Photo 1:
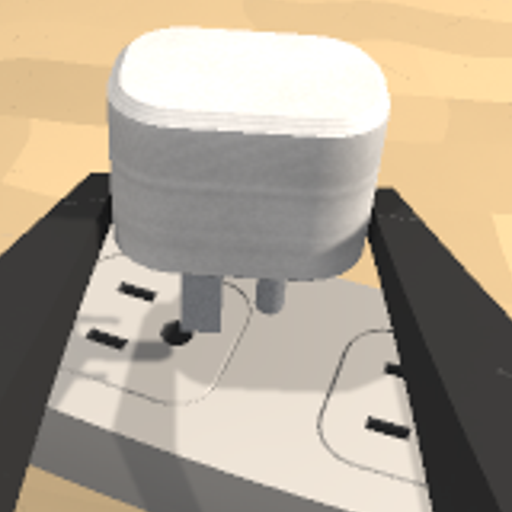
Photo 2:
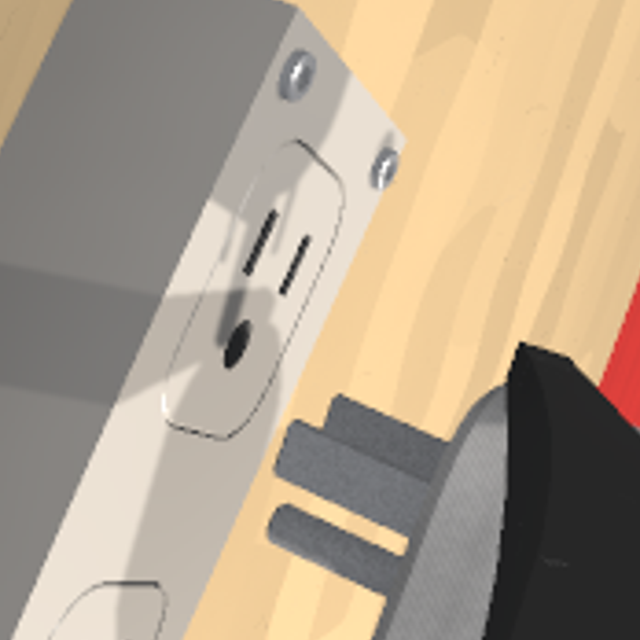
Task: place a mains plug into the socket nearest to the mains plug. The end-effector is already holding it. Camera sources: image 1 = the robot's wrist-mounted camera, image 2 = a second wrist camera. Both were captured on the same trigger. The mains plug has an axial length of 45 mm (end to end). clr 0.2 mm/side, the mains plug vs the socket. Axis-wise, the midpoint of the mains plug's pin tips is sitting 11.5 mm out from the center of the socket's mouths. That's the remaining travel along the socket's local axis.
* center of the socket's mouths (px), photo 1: (147, 323)
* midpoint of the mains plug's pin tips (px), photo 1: (233, 304)
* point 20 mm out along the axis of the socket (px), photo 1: (142, 242)
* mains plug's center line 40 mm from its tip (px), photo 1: (248, 97)
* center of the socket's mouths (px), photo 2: (259, 296)
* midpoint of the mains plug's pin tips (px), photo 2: (290, 473)
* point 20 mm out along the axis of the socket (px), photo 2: (420, 366)
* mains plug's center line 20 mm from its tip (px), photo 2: (457, 550)
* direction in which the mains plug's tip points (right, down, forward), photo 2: [-0.90, -0.36, 0.25]
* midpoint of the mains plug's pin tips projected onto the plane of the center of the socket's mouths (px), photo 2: (200, 430)
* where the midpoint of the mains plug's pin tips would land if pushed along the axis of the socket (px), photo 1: (231, 348)

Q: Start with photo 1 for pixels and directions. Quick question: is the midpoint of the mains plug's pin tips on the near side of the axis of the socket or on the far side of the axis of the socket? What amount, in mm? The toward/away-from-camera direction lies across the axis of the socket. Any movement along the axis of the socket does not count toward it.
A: near side, 6 mm

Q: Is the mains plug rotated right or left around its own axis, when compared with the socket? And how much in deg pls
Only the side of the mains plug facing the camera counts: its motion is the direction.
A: right, 18.8°

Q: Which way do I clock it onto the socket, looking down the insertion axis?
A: Clockwise

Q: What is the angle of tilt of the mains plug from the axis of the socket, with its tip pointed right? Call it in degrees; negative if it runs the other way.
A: -1.0

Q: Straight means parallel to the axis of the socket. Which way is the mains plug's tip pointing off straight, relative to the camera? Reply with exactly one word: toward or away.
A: toward

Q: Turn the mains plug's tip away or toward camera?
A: away

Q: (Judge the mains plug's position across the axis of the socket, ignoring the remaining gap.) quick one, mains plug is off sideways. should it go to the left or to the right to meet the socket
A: to the left

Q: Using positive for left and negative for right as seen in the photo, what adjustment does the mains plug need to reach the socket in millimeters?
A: +15 mm
